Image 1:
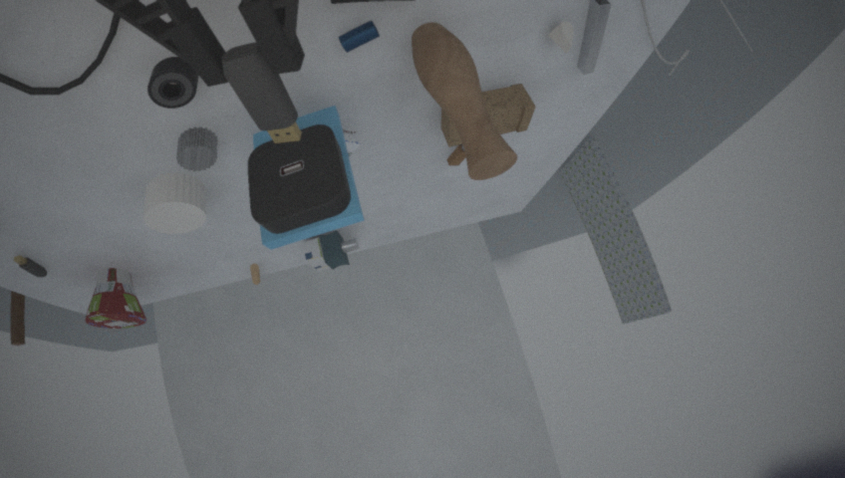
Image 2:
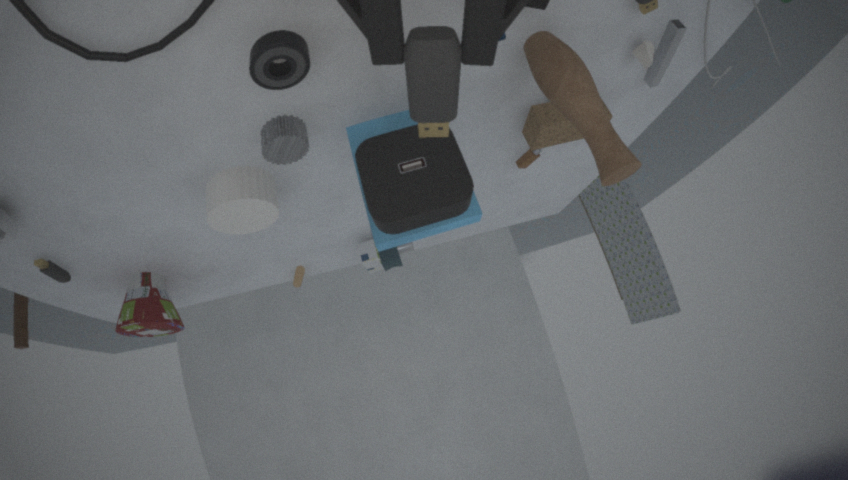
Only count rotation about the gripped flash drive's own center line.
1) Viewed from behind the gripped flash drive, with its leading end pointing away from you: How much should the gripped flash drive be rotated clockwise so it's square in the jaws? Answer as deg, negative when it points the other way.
1.8

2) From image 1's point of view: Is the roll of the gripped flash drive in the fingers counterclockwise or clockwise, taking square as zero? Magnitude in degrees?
Counterclockwise, 1.8 deg

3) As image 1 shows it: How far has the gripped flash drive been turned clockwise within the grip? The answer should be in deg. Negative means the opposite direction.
-1.8
